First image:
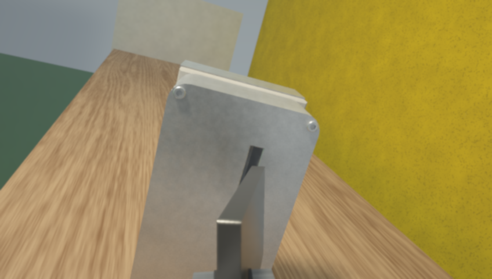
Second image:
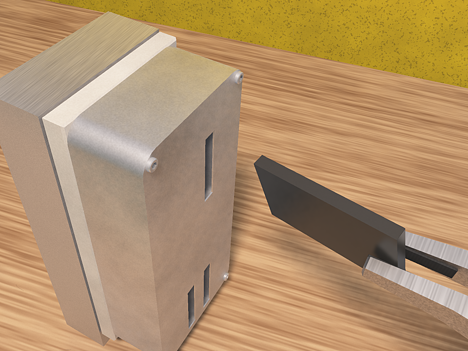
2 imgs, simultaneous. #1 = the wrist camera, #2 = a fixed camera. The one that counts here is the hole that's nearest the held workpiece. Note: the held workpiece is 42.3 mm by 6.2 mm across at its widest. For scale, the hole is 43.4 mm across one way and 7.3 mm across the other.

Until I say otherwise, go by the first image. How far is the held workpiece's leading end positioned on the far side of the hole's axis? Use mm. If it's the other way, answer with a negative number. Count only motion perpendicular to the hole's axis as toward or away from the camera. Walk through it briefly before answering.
The first image: tip at (257, 210), hole at (246, 182)
The second image: tip at (266, 186), hole at (209, 168)
Let g be the gap along the axis, d the offset away from the first image's camera, and s the offset to the right in the first image
s ≈ 3.0 mm
In the first image it looks 13.7 mm out along the axis: 0.45 g + 0.89 d - 0.02 s = 13.7
In the second image it looks 29.7 mm out along the axis: 0.93 g + 0.35 d + 0.1 s = 29.7
Solving: g = 31.9 mm, d = -0.6 mm
Final answer: -0.6
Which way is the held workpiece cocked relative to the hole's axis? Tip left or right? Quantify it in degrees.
Right, 10°
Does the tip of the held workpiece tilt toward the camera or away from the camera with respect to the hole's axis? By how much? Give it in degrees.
Away, 15°
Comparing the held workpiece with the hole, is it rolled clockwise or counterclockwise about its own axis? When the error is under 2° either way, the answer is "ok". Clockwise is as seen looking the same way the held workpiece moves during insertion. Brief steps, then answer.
Across its tip, its midline runs from (251, 209) to (264, 210)
Matched to the hole, that would run from (251, 208) to (263, 212)
So it's rolled about 15° counterclockwise
Final answer: Counterclockwise
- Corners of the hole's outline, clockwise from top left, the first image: (250, 145), (263, 149), (242, 216), (230, 214)
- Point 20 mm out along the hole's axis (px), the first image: (249, 200)
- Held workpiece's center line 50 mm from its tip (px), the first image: (242, 258)
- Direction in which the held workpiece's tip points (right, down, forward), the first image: [0.12, -0.10, 0.99]
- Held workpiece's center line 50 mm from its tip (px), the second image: (352, 233)
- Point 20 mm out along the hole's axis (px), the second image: (243, 182)
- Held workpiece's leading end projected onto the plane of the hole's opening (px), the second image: (211, 162)
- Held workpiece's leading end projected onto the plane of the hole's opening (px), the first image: (251, 180)
